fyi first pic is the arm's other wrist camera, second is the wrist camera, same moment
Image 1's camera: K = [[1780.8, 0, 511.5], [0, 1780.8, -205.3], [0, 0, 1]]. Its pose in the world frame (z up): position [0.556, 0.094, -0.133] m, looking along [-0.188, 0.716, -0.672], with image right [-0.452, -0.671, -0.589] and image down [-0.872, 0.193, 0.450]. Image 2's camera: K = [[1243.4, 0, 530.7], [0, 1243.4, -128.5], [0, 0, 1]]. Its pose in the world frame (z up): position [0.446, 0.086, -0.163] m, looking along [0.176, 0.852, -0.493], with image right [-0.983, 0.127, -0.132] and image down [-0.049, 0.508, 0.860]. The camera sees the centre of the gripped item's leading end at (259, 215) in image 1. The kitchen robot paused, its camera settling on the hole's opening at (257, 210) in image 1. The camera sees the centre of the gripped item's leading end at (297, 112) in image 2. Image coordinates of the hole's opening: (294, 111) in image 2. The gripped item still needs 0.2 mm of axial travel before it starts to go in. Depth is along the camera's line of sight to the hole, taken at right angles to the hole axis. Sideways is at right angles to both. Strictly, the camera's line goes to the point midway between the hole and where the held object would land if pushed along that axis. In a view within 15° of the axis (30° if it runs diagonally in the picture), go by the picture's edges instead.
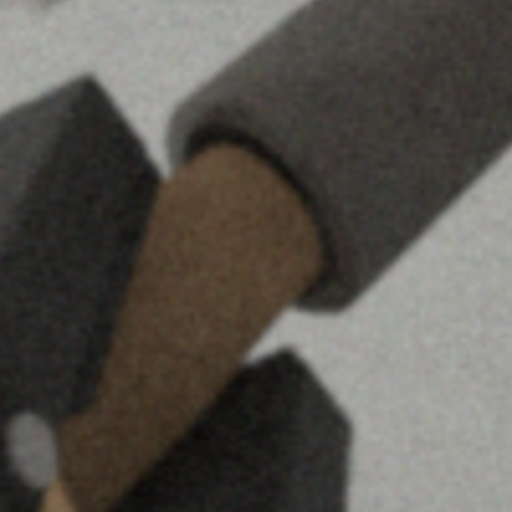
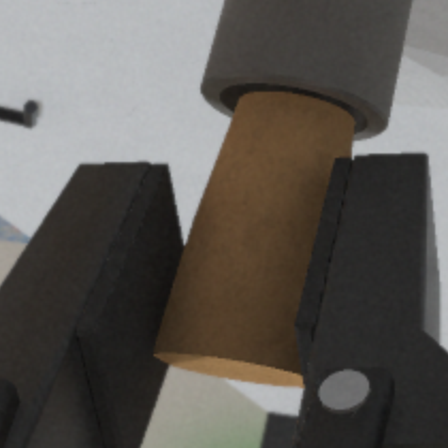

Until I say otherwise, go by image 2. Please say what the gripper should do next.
It's lined up and straight, so slide it straight in.
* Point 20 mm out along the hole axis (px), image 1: (95, 354)
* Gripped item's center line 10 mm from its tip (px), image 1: (181, 284)
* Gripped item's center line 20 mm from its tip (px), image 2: (259, 270)
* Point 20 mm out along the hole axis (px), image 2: (256, 269)
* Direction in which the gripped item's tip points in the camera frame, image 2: [0.13, -0.86, 0.49]
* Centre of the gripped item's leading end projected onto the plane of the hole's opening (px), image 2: (297, 111)
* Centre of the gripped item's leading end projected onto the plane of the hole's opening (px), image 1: (260, 214)
